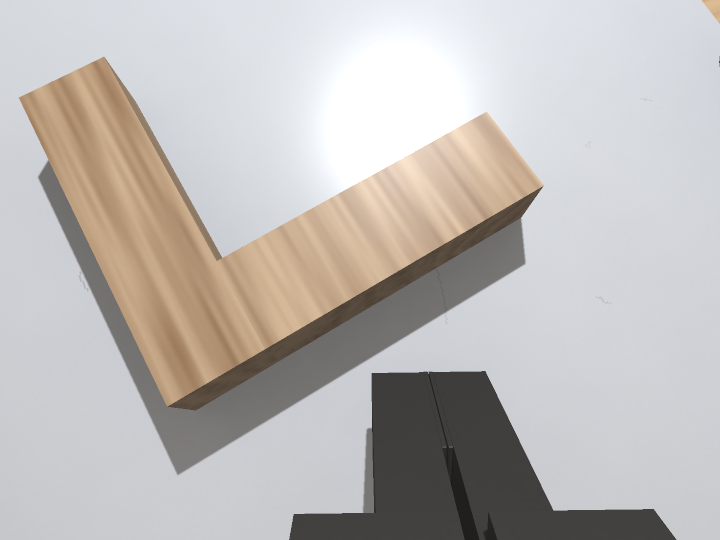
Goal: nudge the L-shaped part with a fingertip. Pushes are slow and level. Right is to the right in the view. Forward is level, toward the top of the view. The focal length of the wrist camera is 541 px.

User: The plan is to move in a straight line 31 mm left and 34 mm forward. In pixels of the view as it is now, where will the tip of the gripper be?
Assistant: [297, 273]

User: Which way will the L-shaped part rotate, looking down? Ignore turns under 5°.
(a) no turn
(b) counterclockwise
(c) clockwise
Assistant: a

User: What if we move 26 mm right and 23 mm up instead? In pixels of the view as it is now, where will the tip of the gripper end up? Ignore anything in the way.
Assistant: [576, 409]
